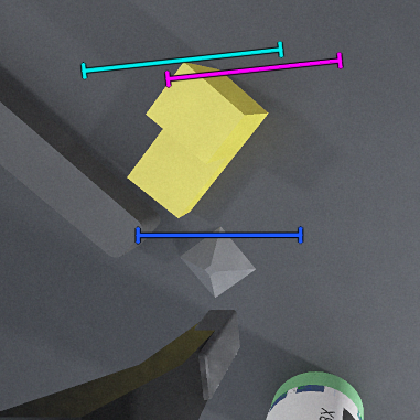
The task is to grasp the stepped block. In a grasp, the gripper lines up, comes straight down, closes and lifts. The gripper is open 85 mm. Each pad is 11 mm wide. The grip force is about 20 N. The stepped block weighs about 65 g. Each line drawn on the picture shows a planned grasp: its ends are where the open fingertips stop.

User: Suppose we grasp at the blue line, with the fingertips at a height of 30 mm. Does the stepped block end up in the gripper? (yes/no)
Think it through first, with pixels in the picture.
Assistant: Open fingertips: (138, 235) and (300, 234)
Way in: clear.
Between the pads: nothing. They close 34 mm to the side of it.
Answer: no
